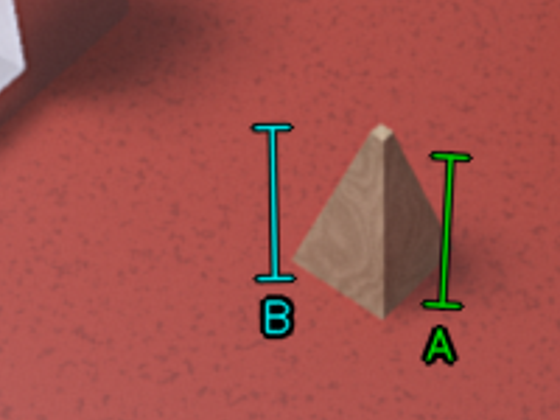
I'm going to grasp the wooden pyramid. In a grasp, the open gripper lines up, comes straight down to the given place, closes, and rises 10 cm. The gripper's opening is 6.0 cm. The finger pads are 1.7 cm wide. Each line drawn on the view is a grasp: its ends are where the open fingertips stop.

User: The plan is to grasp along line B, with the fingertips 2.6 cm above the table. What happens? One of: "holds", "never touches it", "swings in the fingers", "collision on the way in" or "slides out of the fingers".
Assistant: never touches it
